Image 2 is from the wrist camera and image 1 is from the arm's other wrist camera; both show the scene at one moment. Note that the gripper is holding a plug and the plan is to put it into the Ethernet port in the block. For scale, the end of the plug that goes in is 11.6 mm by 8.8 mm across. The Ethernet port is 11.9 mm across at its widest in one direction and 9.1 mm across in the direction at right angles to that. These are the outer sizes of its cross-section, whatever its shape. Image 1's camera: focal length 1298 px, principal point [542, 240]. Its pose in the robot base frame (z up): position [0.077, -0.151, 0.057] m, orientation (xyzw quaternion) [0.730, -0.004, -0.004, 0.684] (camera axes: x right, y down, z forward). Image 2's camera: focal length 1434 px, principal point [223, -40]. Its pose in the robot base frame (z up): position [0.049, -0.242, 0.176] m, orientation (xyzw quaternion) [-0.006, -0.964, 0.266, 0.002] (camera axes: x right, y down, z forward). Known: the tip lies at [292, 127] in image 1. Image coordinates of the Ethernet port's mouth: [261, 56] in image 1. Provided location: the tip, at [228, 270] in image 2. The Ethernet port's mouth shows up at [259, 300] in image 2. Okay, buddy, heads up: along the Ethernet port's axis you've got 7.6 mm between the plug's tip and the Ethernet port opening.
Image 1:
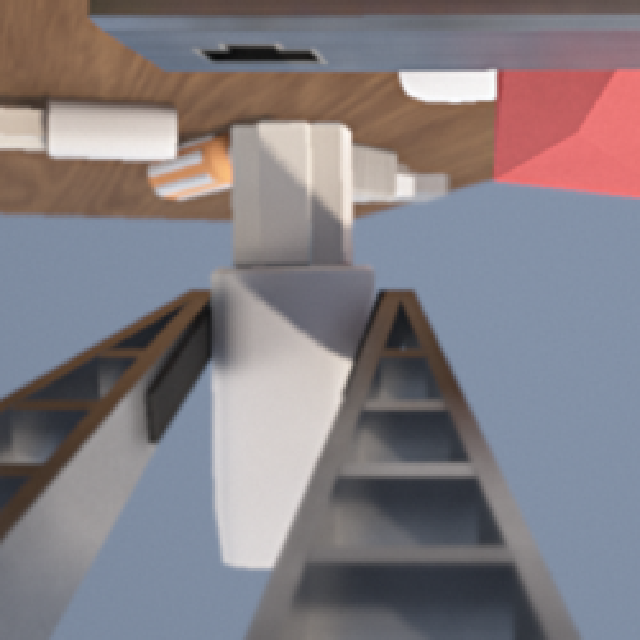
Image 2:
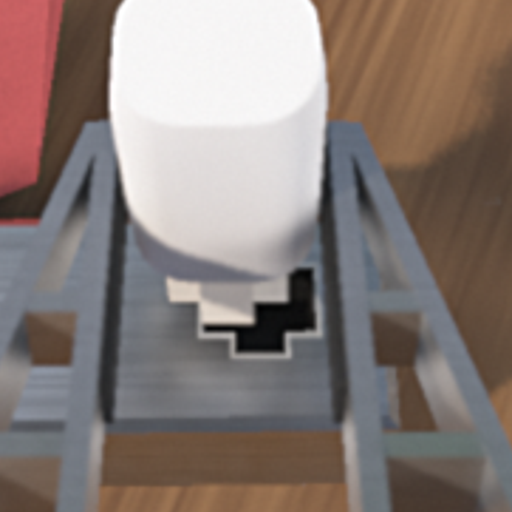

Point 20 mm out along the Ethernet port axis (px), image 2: [263, 233]
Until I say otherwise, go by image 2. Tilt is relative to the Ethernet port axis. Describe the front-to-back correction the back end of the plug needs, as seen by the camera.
Leaning toward the camera
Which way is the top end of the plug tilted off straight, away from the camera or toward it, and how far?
Away from the camera, 2.1 degrees
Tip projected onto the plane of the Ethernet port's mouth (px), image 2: [227, 294]
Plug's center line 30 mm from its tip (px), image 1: [296, 406]
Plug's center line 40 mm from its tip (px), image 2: [218, 81]
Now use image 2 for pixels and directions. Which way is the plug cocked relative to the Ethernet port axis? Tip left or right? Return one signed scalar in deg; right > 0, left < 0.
1.4
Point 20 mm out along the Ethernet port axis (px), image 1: [258, 241]
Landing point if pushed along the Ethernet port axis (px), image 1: [293, 57]
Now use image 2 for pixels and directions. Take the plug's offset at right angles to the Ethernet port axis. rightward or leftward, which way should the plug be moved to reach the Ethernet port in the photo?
rightward
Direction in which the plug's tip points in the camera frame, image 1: [-0.02, -1.00, 0.03]
